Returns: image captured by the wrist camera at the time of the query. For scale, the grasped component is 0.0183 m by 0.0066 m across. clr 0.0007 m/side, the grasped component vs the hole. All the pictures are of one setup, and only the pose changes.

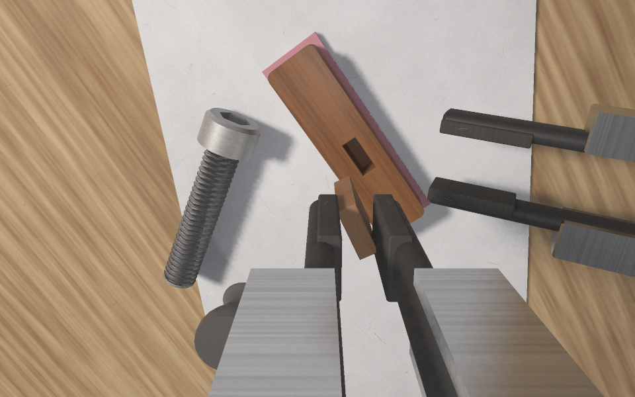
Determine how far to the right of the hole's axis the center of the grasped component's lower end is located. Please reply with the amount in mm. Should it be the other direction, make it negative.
-4
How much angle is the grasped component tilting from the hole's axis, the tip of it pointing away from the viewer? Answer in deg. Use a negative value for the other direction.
4
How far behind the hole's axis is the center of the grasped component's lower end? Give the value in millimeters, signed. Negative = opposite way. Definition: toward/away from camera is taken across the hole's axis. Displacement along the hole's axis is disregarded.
-1
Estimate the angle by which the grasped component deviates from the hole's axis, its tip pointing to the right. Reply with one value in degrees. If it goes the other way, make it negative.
-3
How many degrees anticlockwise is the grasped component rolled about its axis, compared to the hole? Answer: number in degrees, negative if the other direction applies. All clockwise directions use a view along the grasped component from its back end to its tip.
-10
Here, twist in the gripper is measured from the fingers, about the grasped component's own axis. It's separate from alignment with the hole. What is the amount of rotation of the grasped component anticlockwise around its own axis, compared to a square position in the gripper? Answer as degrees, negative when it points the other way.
25
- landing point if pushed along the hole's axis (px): x=351, y=154
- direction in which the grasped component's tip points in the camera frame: [0.00, -0.28, 0.96]

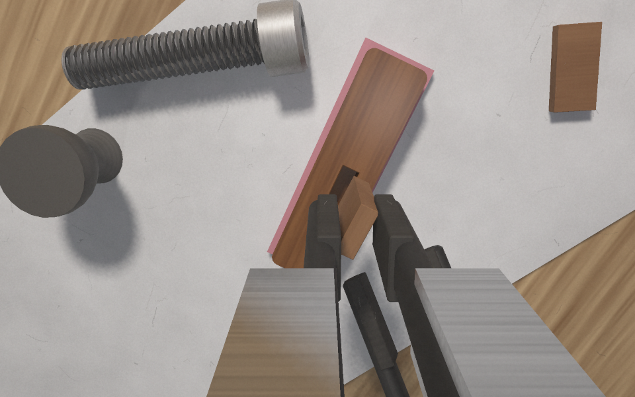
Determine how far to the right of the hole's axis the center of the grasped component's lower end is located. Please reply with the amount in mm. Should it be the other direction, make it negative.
4
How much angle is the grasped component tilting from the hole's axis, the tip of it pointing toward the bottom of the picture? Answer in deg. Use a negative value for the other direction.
-2
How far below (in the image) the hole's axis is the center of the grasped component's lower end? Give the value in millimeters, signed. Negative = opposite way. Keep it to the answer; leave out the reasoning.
-3
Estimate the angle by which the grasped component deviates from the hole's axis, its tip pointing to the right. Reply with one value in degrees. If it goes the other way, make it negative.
-4
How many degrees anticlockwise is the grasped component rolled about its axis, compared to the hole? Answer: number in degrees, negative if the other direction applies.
-2
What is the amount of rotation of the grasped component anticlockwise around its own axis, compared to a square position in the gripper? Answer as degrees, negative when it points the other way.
-26
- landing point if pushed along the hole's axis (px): x=351, y=183
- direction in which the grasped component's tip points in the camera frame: [0.00, -0.28, 0.96]

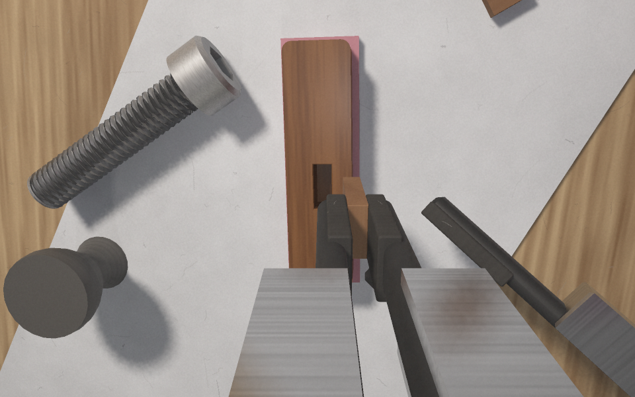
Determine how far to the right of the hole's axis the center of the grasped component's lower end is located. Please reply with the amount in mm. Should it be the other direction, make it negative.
13
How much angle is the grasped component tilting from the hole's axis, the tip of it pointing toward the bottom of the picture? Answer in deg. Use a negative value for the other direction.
-5
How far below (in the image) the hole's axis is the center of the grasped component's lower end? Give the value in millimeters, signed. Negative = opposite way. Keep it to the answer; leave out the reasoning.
1
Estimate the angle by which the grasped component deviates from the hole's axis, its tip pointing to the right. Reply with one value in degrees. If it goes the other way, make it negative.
-5
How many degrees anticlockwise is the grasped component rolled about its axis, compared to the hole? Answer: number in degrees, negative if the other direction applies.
-1
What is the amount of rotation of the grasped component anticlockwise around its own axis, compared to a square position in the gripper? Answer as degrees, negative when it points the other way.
0
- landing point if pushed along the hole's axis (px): x=352, y=190
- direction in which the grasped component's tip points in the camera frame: [0.00, -0.28, 0.96]

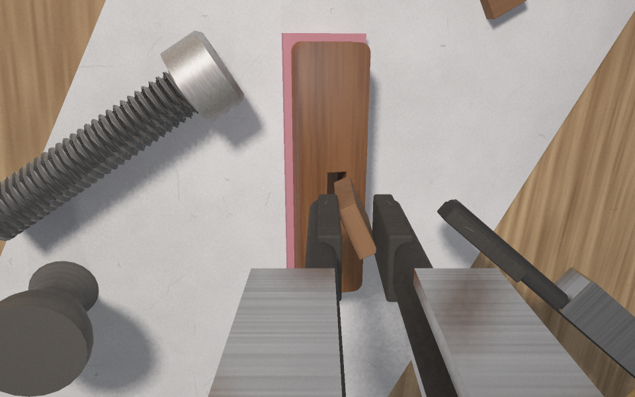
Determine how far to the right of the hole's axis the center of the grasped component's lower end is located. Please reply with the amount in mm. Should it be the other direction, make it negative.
2
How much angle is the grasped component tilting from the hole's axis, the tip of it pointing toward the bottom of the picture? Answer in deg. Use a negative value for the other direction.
3
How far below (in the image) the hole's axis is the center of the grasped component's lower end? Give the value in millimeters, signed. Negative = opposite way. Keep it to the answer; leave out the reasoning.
-3
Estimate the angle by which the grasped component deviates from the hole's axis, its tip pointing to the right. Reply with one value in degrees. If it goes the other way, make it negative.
12
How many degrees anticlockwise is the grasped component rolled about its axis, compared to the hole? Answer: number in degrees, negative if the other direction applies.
25
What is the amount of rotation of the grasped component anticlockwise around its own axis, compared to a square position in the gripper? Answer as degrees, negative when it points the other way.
25
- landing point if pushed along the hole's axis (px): x=342, y=188
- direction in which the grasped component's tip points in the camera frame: [0.00, -0.28, 0.96]

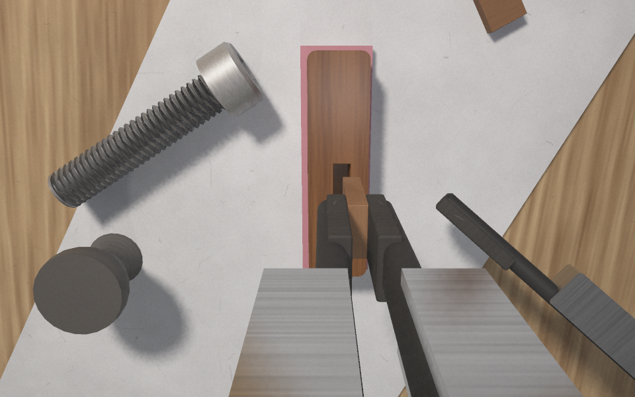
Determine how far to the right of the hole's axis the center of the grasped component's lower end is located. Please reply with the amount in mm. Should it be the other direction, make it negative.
0
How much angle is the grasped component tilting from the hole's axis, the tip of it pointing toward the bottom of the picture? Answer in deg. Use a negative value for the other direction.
-3
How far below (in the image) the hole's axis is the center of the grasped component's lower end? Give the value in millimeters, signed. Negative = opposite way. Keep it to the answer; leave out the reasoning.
-3
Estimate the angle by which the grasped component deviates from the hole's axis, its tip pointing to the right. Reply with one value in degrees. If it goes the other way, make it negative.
2
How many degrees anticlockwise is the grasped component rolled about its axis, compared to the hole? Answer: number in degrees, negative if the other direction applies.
0
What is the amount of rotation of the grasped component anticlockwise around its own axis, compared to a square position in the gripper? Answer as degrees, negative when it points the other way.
0
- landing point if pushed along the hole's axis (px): x=342, y=179
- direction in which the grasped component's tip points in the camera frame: [0.00, -0.28, 0.96]

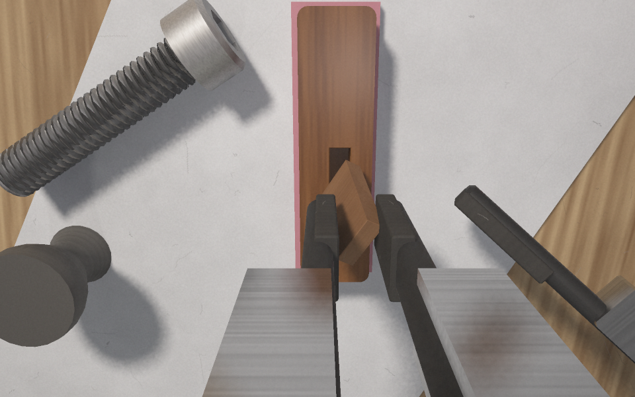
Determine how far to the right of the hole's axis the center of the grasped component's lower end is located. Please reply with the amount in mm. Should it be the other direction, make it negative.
0
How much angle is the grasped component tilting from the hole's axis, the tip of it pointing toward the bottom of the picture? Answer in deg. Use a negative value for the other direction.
-19
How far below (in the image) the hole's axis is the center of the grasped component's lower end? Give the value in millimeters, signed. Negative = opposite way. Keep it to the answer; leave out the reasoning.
2
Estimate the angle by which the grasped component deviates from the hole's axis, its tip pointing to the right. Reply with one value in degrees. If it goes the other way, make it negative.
-8
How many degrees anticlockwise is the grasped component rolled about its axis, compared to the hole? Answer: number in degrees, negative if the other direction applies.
-30
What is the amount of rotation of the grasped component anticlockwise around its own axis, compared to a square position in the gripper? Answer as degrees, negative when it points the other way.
-31
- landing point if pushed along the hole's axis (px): x=339, y=178
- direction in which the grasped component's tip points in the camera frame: [-0.14, -0.57, 0.81]

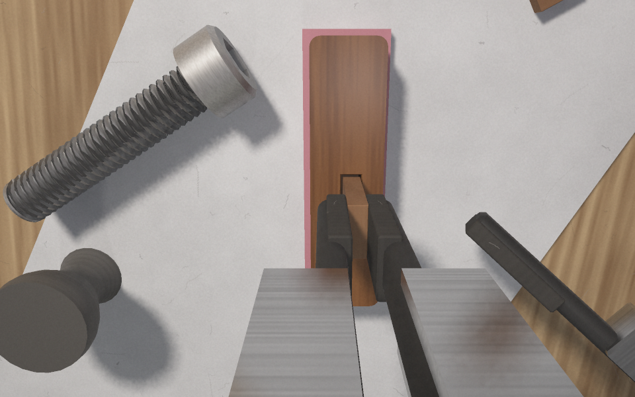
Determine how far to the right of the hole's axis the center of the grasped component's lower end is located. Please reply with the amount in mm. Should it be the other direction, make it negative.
0
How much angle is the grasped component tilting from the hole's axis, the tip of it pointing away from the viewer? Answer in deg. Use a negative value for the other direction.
0
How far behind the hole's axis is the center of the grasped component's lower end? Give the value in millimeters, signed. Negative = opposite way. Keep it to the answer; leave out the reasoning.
0
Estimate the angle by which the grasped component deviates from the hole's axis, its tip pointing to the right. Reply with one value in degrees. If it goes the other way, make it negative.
0
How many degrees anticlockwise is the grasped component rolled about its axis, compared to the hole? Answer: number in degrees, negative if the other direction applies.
0
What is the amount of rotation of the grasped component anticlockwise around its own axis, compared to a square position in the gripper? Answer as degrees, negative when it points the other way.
0
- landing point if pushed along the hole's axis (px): x=350, y=199
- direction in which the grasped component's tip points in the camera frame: [0.00, -0.28, 0.96]

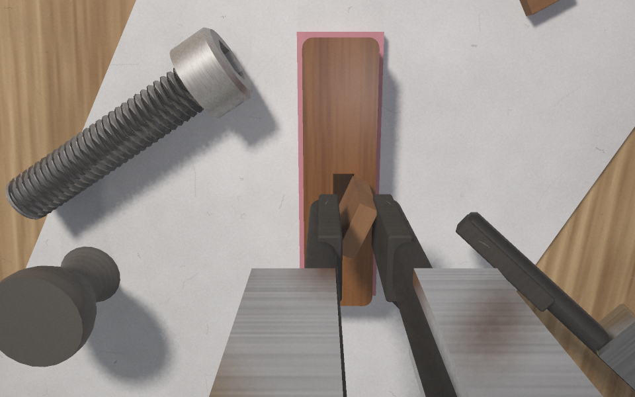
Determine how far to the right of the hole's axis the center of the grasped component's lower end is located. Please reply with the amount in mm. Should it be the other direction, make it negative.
3
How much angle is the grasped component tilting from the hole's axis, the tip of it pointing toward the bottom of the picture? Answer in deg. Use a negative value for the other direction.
-1
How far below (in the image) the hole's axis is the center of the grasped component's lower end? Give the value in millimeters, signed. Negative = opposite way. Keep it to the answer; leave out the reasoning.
0
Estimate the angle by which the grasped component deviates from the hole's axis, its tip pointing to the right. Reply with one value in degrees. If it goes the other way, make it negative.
-1
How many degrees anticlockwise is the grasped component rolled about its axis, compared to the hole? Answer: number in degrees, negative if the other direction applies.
-24
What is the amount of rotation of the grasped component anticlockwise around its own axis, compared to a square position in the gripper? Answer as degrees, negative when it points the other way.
-24
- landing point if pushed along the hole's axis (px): x=350, y=197
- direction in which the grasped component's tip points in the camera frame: [0.00, -0.28, 0.96]
